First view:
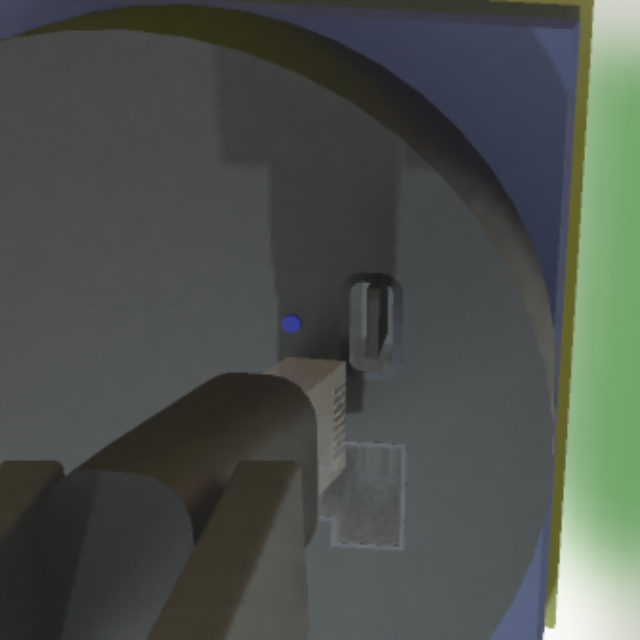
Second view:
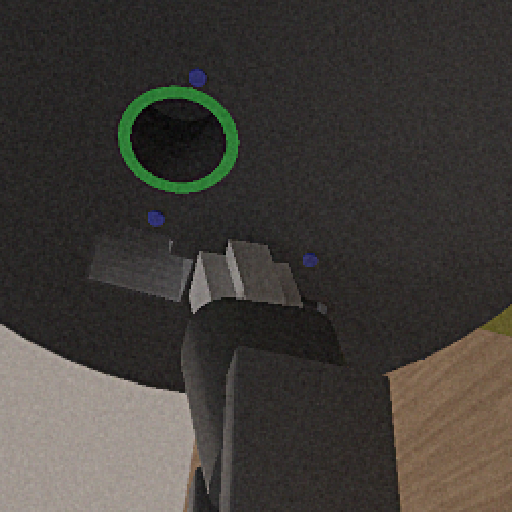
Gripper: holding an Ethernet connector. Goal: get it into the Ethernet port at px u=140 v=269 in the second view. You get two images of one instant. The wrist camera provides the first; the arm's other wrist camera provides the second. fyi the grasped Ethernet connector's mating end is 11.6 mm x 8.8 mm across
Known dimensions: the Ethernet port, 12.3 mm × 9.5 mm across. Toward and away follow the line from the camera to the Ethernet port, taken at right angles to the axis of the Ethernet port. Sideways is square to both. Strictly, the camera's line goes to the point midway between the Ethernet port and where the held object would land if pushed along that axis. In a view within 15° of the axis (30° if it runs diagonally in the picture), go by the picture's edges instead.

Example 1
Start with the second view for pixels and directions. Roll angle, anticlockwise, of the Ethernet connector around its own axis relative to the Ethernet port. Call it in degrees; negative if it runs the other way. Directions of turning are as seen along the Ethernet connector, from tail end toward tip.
3.1
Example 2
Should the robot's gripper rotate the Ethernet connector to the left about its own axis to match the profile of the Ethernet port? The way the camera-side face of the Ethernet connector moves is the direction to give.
no
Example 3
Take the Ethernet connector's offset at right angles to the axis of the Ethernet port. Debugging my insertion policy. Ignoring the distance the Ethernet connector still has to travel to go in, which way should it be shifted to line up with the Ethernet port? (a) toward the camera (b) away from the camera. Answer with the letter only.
b
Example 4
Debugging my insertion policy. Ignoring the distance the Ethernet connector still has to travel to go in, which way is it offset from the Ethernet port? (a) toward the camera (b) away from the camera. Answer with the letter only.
a
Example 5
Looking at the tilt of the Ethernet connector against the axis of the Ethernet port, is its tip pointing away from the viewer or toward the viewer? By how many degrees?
away, 8.5 deg
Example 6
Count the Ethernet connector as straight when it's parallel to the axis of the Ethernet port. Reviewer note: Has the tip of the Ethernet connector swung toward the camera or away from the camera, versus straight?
The tip has swung 8.5° away from the camera.
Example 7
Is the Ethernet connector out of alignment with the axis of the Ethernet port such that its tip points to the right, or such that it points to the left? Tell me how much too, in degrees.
left, 9.2 deg
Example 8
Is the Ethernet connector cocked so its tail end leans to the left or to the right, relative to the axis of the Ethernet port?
right
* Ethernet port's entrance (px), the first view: (368, 495)
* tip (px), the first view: (317, 410)
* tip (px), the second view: (237, 278)
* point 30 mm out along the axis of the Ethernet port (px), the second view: (119, 436)
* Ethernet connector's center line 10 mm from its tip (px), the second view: (250, 321)
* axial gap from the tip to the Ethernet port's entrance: 3.3 mm
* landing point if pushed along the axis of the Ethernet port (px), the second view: (238, 262)
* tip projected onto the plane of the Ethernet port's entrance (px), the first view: (323, 397)
